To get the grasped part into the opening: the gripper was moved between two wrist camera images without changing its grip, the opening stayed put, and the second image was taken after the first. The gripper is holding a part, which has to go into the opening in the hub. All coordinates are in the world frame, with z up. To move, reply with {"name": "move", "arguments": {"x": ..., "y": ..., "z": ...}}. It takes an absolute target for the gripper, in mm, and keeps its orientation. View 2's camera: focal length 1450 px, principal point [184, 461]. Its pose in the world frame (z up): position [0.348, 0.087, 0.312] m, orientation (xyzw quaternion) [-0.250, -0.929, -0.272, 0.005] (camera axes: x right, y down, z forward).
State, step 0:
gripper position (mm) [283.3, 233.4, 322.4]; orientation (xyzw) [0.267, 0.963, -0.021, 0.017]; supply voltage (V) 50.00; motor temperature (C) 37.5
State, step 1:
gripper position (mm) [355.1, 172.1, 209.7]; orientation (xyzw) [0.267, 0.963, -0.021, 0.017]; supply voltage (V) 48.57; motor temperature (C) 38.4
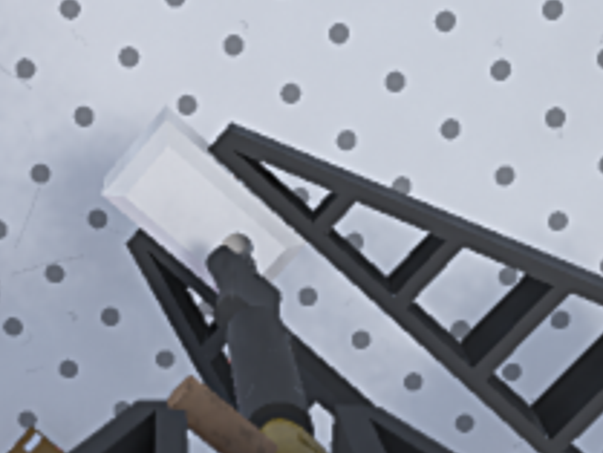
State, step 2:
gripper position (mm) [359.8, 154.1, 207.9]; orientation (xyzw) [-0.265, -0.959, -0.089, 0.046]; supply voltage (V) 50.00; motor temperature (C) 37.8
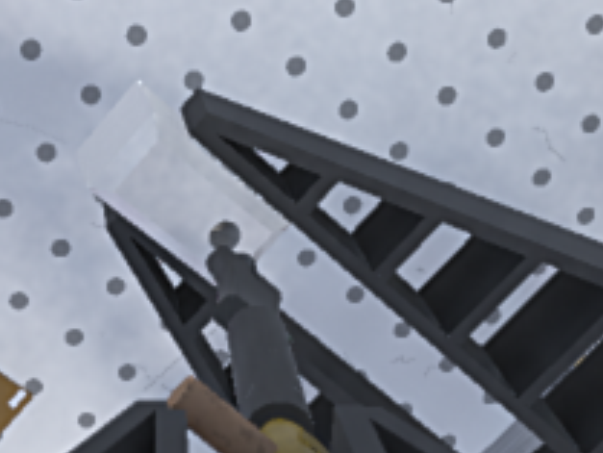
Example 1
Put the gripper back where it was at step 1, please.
{"name": "move", "arguments": {"x": 355.1, "y": 172.1, "z": 209.7}}
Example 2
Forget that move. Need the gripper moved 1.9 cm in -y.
{"name": "move", "arguments": {"x": 359.8, "y": 135.1, "z": 207.9}}
